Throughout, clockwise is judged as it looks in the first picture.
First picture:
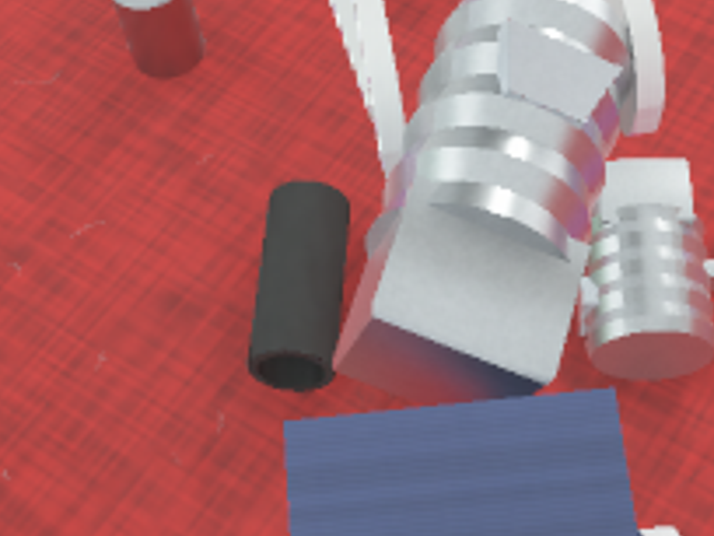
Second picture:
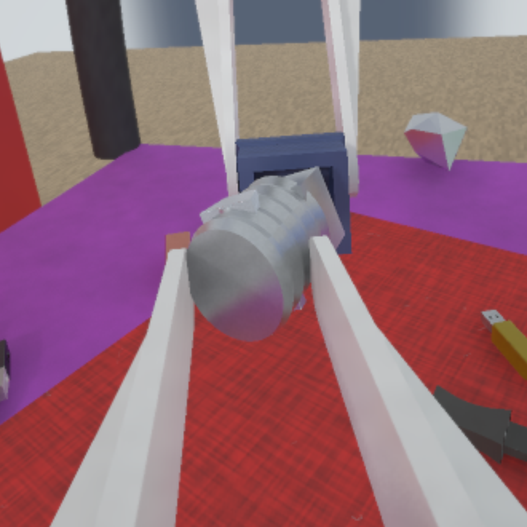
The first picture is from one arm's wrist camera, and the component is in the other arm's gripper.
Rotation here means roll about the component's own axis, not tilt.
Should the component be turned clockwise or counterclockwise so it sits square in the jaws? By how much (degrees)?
19° counterclockwise
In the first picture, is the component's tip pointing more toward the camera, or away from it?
toward
